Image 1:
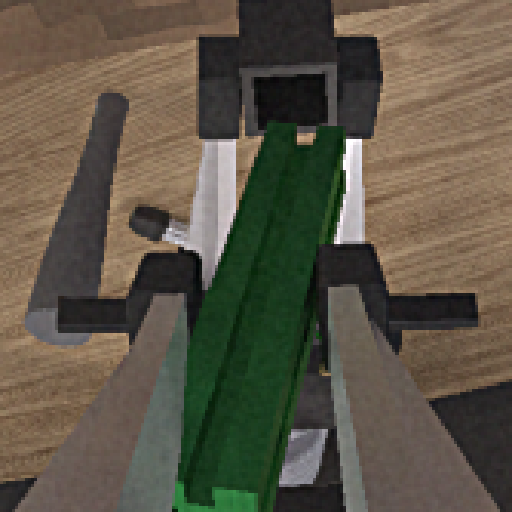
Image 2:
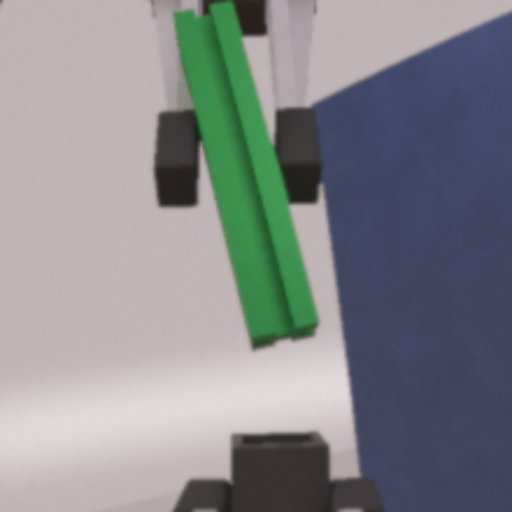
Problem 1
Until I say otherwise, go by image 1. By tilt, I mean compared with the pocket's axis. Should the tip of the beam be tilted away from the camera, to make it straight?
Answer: No
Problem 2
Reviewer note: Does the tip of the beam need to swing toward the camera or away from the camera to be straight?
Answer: The tip needs to swing 14° toward the camera.
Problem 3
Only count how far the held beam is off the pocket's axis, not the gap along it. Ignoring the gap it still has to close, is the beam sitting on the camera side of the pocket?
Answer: Yes
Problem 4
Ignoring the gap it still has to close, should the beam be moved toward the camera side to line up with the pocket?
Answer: No
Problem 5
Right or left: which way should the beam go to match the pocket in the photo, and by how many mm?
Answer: Left, 3 mm
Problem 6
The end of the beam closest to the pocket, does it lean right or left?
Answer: It leans right.
